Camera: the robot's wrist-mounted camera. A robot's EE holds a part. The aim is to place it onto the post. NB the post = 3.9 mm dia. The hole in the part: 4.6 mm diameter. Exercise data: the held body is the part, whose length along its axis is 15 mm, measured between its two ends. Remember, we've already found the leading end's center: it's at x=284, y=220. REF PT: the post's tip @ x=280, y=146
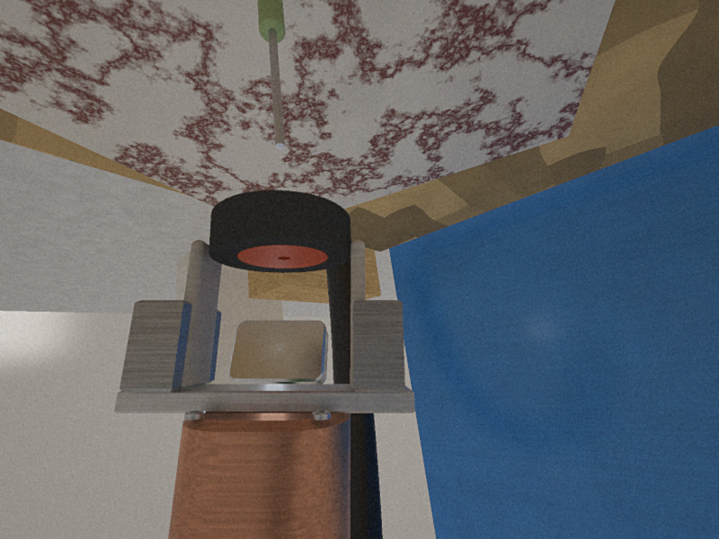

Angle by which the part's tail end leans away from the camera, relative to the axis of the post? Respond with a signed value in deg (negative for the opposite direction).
4
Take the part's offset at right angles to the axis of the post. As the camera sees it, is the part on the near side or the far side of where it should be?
the near side
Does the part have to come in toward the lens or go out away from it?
out
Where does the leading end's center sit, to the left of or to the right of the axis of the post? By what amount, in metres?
Left, 0.0004 m
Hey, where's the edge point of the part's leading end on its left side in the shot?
x=213, y=217
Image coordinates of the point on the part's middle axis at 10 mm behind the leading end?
x=284, y=245
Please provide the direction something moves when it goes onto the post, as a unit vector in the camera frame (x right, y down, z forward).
[-0.13, -0.95, 0.27]
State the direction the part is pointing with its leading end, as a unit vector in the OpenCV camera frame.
[-0.05, -0.97, 0.22]
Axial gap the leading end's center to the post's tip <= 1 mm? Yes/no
No
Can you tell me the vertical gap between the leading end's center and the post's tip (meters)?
0.0342 m
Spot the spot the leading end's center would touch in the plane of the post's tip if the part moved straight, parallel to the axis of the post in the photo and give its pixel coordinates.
x=279, y=141
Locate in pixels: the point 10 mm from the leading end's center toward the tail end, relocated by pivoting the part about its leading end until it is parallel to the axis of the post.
x=286, y=245
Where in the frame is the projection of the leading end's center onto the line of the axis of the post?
x=285, y=223
